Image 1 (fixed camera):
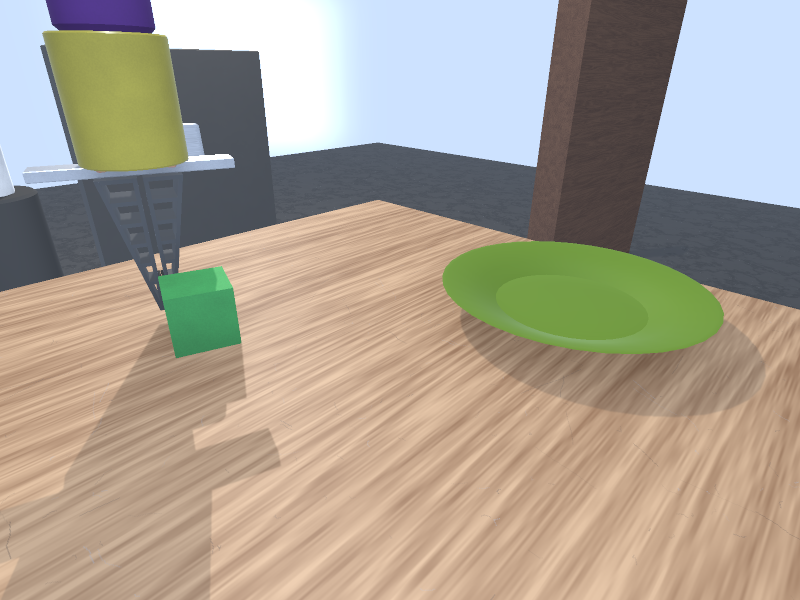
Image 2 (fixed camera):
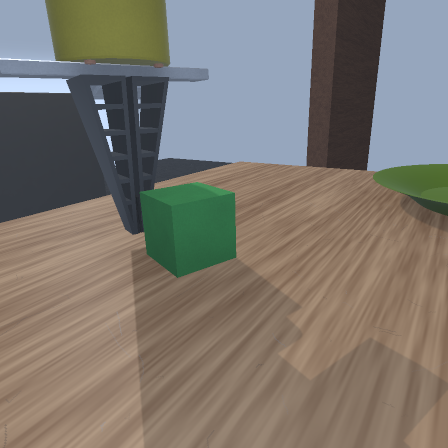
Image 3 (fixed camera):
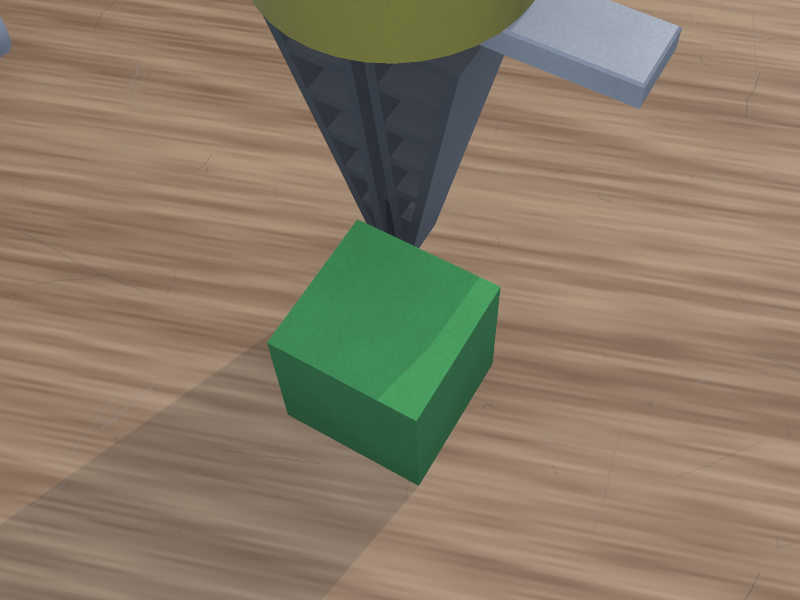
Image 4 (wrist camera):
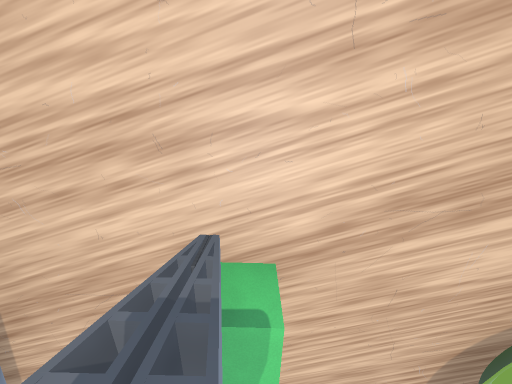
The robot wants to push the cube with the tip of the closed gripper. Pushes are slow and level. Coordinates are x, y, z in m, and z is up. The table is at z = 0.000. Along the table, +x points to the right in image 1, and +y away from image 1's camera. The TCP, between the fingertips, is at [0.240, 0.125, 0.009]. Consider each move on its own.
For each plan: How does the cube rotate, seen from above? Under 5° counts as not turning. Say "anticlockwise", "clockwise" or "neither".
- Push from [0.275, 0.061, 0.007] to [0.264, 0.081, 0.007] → clockwise
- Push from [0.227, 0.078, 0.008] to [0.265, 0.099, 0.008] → neither
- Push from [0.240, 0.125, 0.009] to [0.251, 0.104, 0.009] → anticlockwise
